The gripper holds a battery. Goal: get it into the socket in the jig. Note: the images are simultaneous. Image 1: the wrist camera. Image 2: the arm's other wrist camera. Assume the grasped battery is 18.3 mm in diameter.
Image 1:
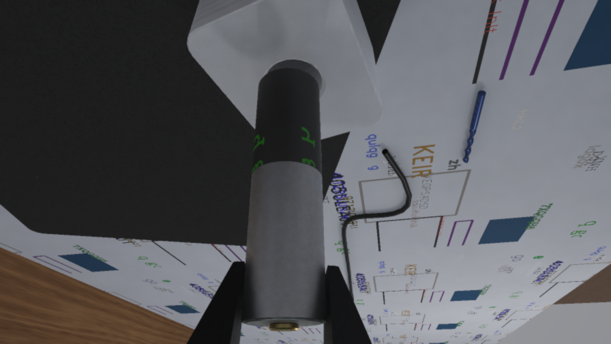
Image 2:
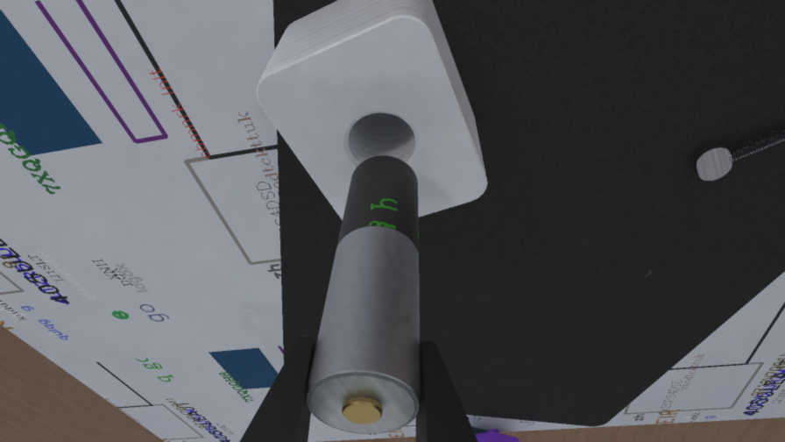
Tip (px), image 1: (288, 89)
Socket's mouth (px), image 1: (293, 85)
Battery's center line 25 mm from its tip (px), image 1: (287, 161)
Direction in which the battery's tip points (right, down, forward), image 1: [-0.01, -0.88, 0.47]
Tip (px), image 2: (384, 184)
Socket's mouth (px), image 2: (381, 145)
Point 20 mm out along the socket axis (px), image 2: (377, 191)
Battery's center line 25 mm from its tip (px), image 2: (378, 243)
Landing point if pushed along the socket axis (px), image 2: (385, 164)
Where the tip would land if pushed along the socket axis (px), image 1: (289, 69)
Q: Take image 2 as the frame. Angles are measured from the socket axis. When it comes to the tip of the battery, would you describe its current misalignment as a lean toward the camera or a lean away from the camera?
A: Away
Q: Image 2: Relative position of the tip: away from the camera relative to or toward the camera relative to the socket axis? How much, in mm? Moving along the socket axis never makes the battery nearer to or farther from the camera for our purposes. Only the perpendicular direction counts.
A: 6.5 mm away
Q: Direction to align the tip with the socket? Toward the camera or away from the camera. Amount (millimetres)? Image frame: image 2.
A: 6.5 mm toward
